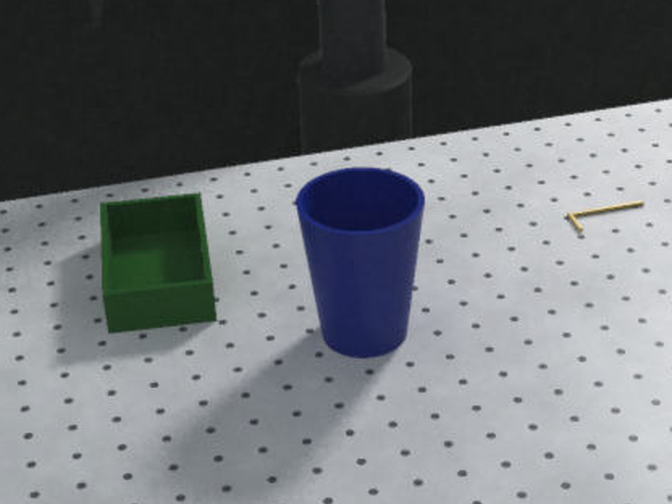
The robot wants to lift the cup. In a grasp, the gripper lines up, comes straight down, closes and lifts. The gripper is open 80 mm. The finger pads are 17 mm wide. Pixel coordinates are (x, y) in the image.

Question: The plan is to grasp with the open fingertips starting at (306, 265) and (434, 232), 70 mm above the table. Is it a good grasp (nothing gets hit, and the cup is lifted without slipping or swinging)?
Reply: Yes.
